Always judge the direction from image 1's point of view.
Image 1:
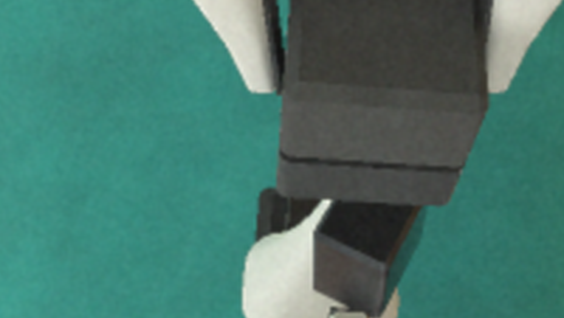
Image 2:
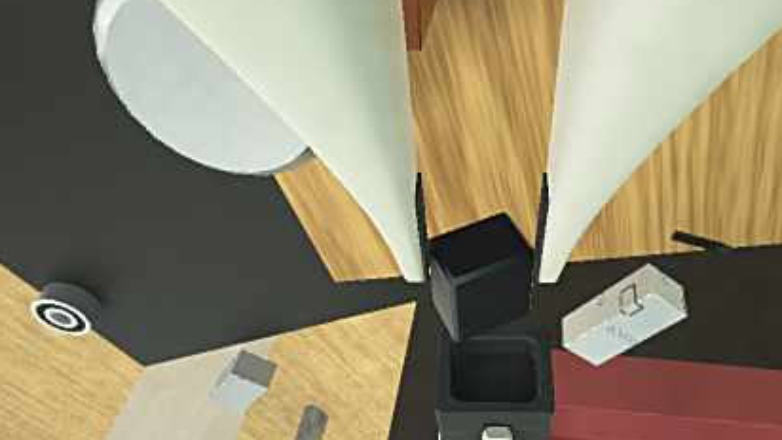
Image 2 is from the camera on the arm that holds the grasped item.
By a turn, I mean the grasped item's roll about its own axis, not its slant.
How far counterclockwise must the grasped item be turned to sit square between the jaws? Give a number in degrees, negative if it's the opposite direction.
26
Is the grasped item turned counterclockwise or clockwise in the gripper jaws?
Clockwise
